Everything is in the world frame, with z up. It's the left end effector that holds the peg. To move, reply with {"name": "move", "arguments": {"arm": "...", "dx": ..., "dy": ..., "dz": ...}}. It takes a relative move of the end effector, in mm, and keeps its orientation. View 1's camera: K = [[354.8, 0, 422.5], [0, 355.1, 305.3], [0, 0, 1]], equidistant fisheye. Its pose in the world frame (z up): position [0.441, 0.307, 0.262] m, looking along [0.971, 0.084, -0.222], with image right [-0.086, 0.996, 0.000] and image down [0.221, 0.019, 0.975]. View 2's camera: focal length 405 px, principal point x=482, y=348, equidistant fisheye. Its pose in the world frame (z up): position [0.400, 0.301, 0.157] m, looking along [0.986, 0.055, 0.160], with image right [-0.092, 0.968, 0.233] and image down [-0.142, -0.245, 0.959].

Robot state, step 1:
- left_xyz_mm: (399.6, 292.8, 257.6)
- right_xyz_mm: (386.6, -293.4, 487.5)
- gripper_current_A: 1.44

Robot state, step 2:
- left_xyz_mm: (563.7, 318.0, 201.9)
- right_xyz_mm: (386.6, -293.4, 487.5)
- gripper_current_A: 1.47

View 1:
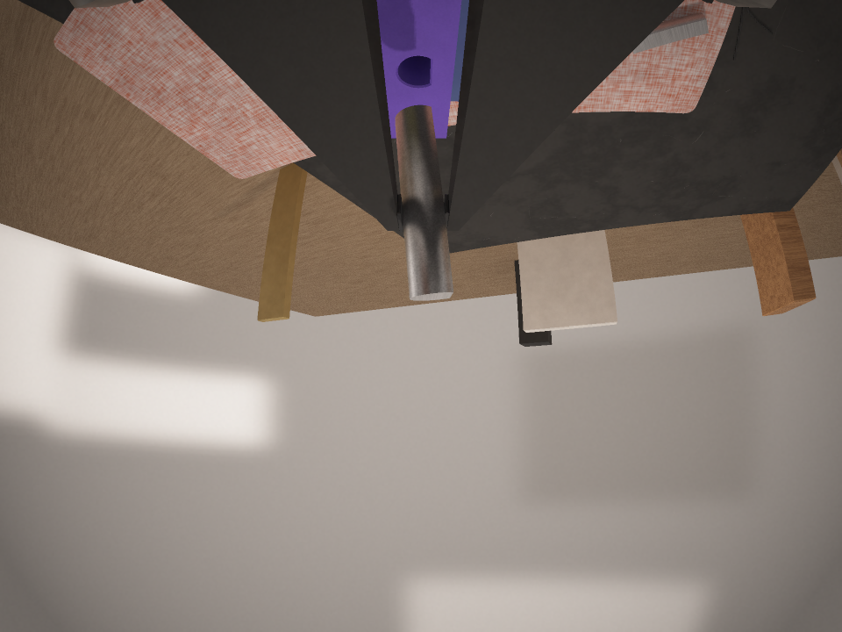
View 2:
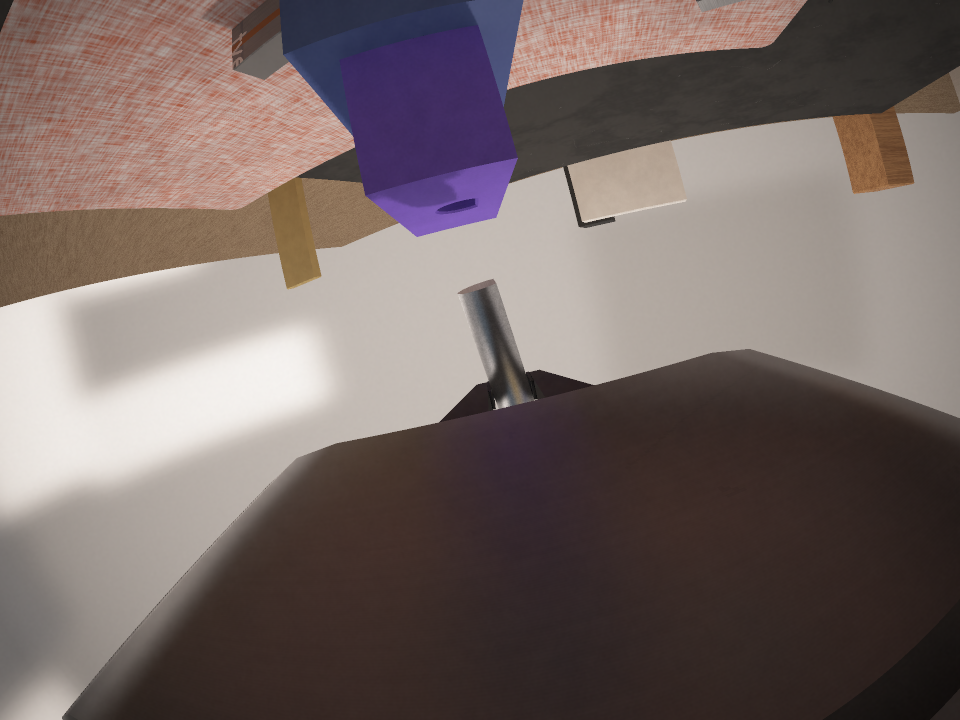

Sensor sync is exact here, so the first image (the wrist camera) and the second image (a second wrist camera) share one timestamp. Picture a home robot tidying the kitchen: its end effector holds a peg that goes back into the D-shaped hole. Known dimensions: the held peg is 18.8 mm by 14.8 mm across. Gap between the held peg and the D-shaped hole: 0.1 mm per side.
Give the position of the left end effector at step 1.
(399.6, 292.8, 257.6)

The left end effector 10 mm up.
{"name": "move", "arguments": {"arm": "left", "dx": 0.0, "dy": 0.0, "dz": 10.0}}

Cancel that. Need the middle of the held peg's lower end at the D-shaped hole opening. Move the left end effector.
{"name": "move", "arguments": {"arm": "left", "dx": -0.1, "dy": 0.0, "dz": -31.0}}
